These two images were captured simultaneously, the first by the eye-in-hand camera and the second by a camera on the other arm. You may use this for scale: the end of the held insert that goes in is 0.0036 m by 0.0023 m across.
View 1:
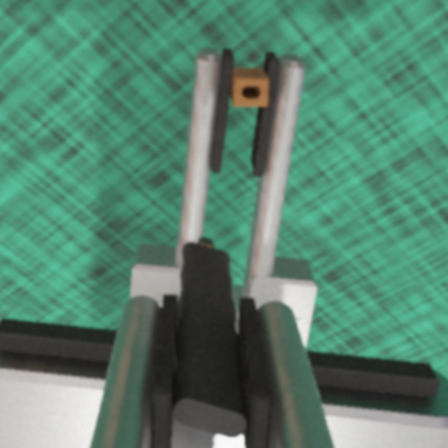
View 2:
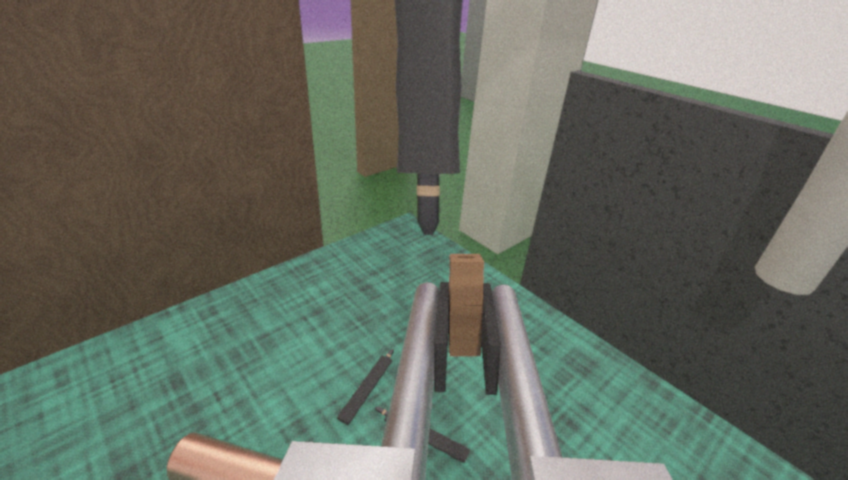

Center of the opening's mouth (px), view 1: (251, 92)
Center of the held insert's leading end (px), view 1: (205, 239)
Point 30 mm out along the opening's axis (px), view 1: (263, 114)
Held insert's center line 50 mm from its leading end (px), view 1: (208, 353)
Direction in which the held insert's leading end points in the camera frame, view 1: [0.10, -0.29, 0.95]
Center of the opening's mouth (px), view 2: (466, 256)
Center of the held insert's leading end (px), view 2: (428, 234)
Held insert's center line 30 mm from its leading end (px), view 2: (428, 31)
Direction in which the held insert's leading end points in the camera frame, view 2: [0.00, 0.98, 0.22]
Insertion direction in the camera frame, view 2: [0.00, 0.98, 0.22]
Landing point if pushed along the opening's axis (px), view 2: (428, 303)
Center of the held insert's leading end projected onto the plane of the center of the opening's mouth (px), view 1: (204, 222)
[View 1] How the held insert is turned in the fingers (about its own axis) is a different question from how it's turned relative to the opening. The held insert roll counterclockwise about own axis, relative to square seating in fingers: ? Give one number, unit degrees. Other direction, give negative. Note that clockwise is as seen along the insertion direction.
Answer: -16
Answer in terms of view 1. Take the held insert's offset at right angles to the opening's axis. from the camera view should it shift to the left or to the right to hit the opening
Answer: to the right
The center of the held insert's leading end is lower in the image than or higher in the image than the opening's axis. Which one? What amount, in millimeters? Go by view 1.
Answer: Lower, 30.1 mm
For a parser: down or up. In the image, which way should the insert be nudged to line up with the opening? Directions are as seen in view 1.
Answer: up
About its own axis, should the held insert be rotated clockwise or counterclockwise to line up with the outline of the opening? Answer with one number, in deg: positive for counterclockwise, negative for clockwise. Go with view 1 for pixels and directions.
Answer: 16
